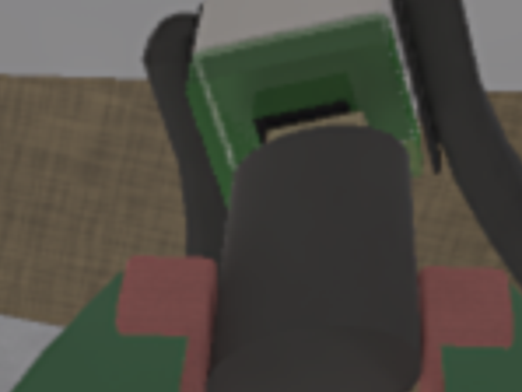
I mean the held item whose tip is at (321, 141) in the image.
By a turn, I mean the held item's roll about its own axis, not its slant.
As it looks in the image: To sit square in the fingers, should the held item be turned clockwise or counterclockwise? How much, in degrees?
16 degrees clockwise
